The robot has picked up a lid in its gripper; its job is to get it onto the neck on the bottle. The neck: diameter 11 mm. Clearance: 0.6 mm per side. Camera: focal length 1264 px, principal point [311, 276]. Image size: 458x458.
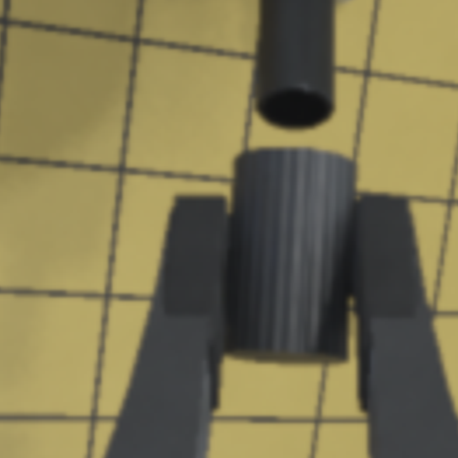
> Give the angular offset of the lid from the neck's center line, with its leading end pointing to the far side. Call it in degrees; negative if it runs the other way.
-17
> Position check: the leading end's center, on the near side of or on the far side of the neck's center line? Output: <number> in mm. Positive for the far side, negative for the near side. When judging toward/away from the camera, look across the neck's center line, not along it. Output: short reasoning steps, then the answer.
Leading end at [295, 163], neck at [295, 109]
Gap along the axis ≈ 7.4 mm
Pushed straight on, it lands at [296, 117]
Its miss has a component of 7.7 px to the far side
Scale that way ≈ 4.08 px/mm
Offset = 7.7 / 4.08 = 1.9 mm
Answer: 1.9
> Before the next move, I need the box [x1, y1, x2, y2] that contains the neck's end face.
[255, 86, 335, 131]
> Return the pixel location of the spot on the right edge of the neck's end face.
[335, 110]
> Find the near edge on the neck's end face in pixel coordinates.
[295, 86]
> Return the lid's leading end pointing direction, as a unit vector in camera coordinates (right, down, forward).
[0.05, -0.98, 0.17]
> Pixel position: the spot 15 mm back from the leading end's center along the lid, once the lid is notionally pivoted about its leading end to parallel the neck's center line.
[294, 260]
